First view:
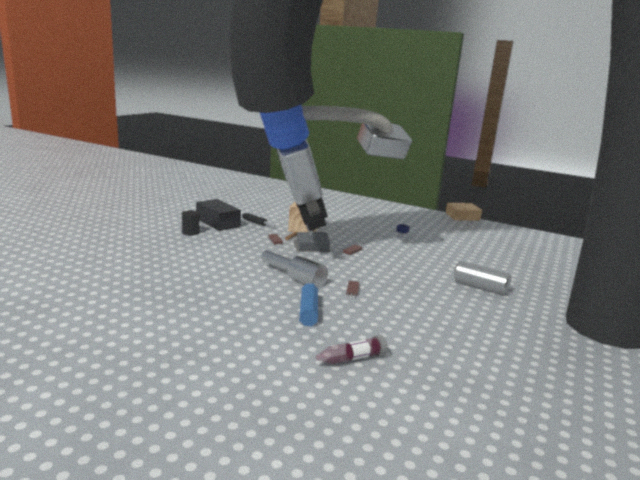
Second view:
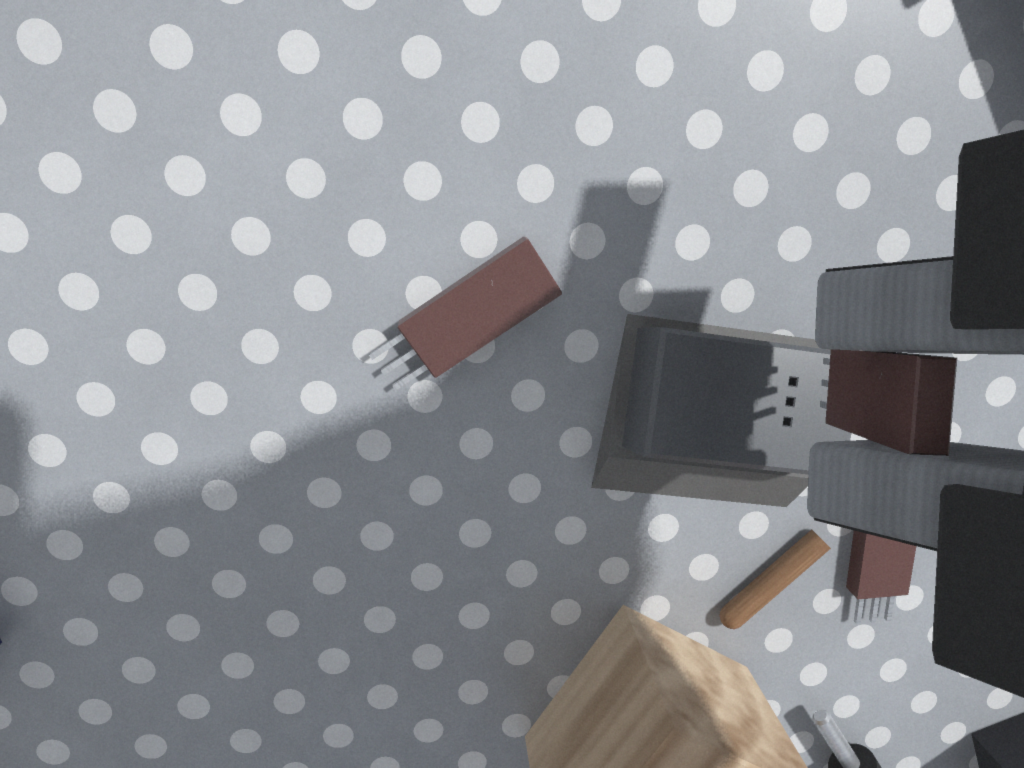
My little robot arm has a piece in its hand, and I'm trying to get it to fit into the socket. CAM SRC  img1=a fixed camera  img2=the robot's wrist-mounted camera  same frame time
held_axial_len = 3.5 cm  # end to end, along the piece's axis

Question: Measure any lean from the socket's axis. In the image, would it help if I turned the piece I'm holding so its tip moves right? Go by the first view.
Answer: Yes

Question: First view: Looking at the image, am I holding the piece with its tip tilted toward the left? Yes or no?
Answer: Yes

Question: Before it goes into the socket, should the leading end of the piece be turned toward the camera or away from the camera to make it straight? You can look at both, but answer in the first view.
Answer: away

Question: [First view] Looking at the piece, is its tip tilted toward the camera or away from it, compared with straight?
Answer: toward

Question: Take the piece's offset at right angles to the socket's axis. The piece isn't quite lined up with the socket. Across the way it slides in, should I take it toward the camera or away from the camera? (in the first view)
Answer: away

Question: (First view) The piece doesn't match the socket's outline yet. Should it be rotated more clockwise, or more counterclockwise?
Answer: It should be rotated more clockwise.

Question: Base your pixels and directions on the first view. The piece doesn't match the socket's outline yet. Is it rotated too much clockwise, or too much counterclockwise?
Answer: It's rotated too much counterclockwise.
